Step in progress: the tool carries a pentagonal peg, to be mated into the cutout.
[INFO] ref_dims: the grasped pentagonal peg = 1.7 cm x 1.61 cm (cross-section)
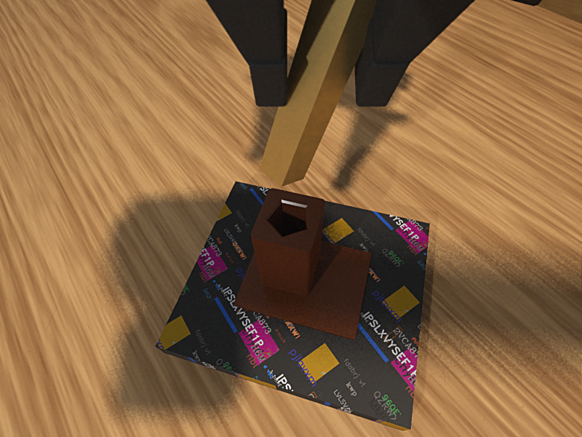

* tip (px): (281, 169)
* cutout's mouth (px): (288, 217)
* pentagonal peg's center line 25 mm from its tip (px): (302, 112)
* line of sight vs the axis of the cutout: 34°
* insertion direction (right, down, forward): [0.03, 0.55, 0.83]
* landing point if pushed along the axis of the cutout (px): (285, 224)
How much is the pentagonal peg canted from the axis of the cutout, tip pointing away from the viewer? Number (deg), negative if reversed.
-6
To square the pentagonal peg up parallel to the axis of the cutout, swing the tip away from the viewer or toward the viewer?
away
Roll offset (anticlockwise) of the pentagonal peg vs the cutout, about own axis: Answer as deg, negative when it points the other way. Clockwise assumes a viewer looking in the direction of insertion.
17
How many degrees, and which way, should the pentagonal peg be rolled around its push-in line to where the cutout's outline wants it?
17° clockwise.
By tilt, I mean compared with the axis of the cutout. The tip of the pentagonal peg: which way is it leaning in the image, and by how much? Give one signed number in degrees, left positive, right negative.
18°
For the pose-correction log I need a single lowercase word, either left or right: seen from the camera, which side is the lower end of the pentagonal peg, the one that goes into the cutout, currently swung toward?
left
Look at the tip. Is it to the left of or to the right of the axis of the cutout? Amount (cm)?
left, 0.20 cm
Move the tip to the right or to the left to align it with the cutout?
right
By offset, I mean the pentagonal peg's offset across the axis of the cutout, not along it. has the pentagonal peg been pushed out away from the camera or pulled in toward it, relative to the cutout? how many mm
pulled in toward the camera, 3.7 mm
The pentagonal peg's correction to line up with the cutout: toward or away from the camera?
Away
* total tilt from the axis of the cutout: 19°
